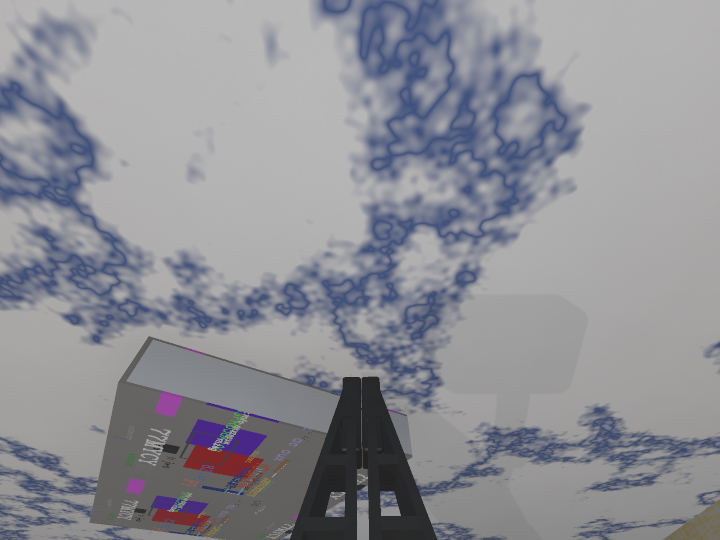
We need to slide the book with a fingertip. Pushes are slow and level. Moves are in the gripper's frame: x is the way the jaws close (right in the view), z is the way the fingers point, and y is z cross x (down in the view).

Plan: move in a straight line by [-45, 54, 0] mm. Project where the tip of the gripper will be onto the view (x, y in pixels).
[274, 446]

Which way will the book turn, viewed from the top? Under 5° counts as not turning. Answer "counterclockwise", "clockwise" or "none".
none
